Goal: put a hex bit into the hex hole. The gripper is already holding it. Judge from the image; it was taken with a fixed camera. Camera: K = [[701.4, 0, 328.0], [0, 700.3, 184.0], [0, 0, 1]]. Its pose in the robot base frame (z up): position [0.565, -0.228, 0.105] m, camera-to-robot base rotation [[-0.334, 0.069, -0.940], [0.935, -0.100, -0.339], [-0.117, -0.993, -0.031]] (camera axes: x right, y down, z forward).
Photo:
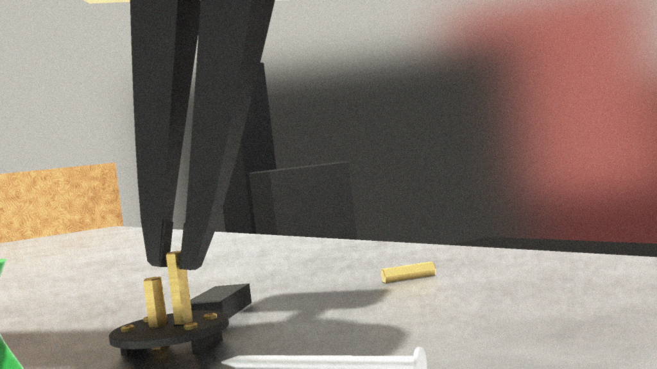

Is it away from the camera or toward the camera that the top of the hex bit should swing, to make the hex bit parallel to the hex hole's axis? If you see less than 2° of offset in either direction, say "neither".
neither
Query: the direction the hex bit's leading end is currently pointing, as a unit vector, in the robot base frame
[0.00, 0.00, -1.00]
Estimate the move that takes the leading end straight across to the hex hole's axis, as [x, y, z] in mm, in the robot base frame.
[0.2, 0.0, 0.0]
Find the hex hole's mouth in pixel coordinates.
[183, 323]
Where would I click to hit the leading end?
[184, 323]
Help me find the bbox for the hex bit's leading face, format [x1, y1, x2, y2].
[176, 321, 191, 325]
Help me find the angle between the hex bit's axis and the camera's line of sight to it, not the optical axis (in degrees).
79
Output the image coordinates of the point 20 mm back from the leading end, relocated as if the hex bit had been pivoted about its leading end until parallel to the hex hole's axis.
[178, 275]
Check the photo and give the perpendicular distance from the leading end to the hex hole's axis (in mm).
0
